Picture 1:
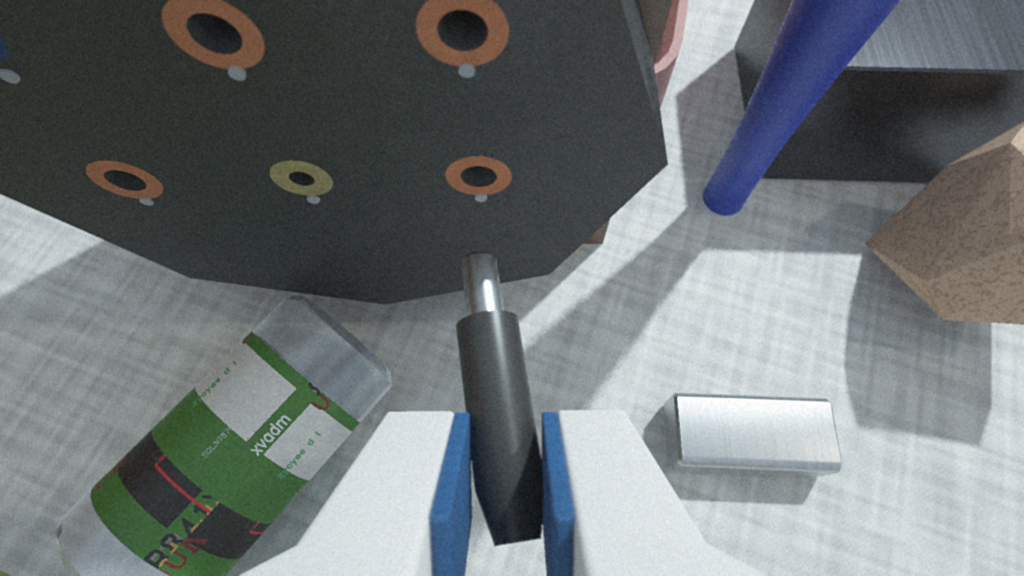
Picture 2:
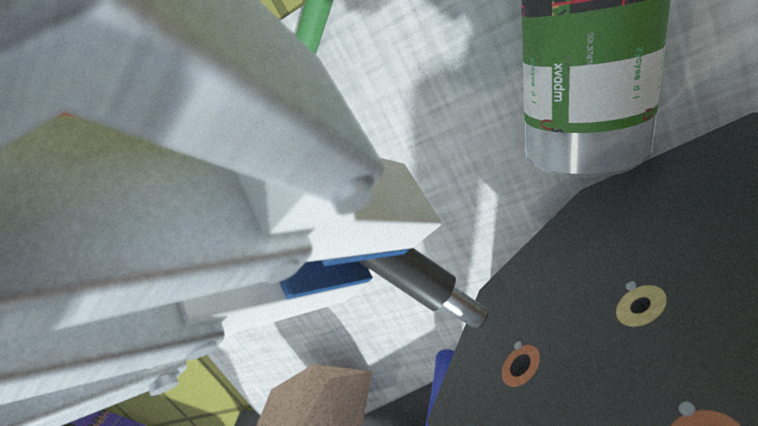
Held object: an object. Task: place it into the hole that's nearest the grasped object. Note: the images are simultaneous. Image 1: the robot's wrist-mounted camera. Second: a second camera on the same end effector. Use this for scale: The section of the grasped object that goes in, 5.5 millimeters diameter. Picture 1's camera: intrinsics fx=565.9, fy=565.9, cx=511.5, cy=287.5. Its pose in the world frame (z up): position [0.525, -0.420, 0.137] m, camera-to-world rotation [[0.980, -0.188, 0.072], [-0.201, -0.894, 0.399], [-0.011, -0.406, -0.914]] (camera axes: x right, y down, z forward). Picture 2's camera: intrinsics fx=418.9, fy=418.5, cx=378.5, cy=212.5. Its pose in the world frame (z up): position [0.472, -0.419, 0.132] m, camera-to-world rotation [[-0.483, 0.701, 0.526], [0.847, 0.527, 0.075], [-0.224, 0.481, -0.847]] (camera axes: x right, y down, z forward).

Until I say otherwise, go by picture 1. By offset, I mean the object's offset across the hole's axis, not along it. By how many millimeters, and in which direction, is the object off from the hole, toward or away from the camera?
3.6 mm away from the camera

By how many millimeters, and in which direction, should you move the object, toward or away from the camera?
3.6 mm toward the camera

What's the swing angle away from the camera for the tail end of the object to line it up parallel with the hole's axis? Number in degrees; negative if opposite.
1

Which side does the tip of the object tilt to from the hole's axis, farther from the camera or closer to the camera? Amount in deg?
farther, 1 degree

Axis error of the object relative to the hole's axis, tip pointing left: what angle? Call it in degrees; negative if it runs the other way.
8

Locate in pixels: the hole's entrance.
(478,176)

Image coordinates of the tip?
(478,257)

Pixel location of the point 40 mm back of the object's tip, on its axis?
(516,533)

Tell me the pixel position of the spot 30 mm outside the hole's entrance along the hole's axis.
(474,358)

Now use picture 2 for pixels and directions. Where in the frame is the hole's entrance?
(520,365)

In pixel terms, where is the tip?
(482,319)

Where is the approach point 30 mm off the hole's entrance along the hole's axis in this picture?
(424,281)

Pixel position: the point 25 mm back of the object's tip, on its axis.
(391,258)

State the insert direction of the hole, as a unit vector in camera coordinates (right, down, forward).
[0.74, 0.65, 0.18]

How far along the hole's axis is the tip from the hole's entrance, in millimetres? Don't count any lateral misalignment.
12.5 mm

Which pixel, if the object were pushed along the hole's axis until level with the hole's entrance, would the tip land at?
(519,352)

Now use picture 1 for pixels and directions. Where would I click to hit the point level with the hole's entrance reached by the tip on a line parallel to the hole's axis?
(479,189)
